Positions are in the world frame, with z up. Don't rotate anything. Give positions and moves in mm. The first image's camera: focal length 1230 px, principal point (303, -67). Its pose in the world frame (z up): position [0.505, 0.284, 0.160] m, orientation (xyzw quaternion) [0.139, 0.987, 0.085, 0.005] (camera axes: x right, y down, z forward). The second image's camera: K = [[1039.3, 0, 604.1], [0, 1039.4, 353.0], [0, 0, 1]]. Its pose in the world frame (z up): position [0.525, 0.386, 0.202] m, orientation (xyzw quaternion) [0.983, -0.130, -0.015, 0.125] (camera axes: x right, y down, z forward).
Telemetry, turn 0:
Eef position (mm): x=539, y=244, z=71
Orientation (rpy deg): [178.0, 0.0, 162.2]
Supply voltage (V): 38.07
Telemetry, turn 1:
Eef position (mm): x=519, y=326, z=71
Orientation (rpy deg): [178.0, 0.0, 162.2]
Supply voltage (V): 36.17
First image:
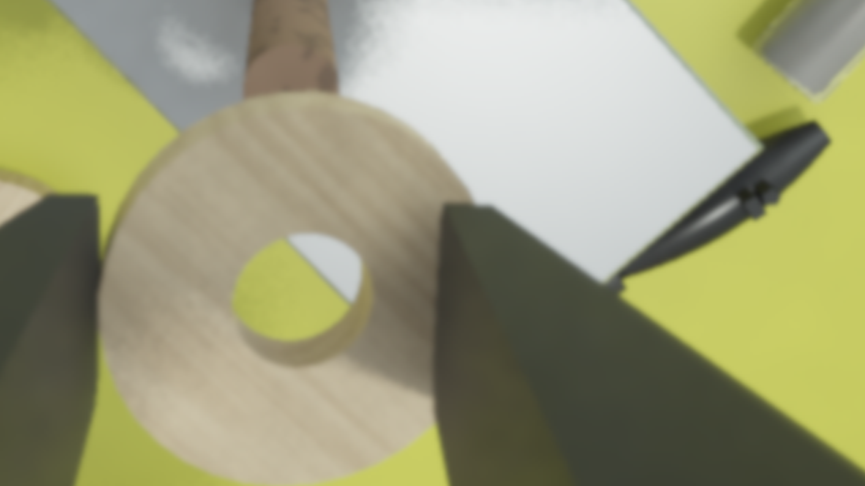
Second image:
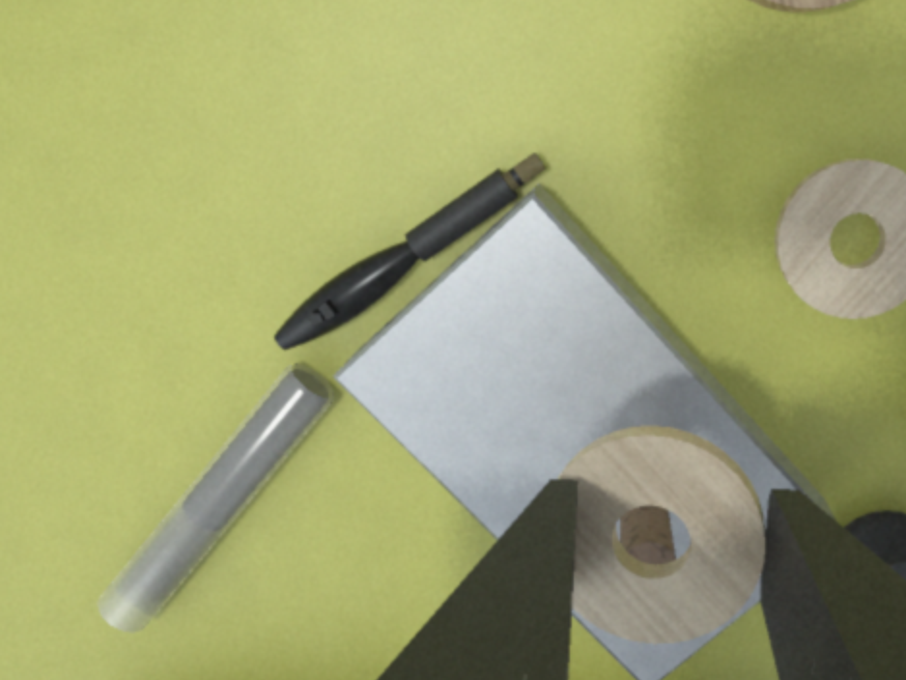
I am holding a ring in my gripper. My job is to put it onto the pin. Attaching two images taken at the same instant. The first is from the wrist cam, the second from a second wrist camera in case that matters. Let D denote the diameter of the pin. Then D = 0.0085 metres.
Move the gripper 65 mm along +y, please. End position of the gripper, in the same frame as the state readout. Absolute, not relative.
x=519, y=391, z=71

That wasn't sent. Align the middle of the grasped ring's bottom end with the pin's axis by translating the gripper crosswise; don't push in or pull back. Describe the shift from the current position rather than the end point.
x=-3, y=-11, z=0

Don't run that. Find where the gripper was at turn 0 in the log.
x=539, y=244, z=71

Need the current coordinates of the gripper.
x=519, y=326, z=71
